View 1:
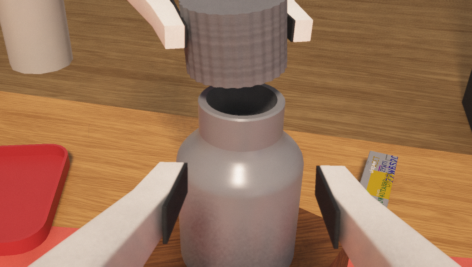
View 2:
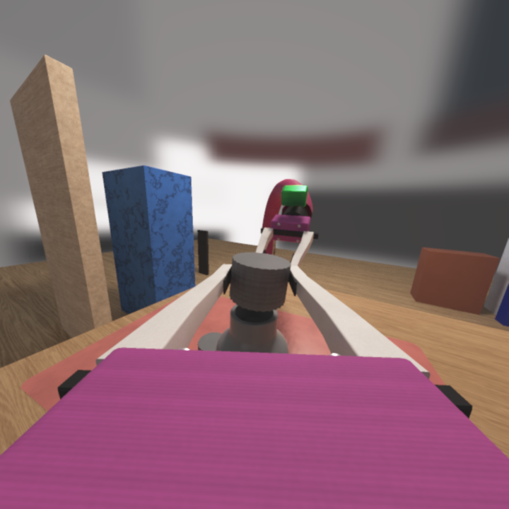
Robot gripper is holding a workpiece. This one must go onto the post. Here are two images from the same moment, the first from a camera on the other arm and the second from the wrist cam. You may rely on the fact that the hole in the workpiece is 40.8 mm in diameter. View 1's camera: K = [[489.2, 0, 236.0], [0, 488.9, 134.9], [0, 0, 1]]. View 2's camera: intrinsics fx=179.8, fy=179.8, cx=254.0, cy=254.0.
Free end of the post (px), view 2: (254, 311)
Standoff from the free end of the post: 15.1 mm
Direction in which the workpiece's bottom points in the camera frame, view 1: [0.05, 0.84, 0.54]
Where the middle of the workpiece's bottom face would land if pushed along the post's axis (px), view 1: (236, 95)
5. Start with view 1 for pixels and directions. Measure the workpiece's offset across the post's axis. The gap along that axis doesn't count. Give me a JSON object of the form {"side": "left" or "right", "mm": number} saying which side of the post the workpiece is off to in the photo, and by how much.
{"side": "left", "mm": 2.6}
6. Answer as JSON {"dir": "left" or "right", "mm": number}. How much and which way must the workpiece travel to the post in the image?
{"dir": "right", "mm": 2.6}
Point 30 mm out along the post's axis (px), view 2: (255, 277)
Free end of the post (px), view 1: (241, 98)
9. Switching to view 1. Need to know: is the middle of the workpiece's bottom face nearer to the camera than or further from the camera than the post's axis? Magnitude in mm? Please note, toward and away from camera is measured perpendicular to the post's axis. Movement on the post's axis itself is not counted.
2.1 mm further
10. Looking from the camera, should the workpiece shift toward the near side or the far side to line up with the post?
Near side
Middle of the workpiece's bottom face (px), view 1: (236, 65)
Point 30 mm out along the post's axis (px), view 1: (243, 35)
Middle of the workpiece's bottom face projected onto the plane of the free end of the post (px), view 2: (256, 313)
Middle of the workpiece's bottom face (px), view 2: (257, 296)
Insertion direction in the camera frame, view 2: [-0.04, 0.97, 0.23]
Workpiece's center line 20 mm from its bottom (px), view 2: (260, 272)
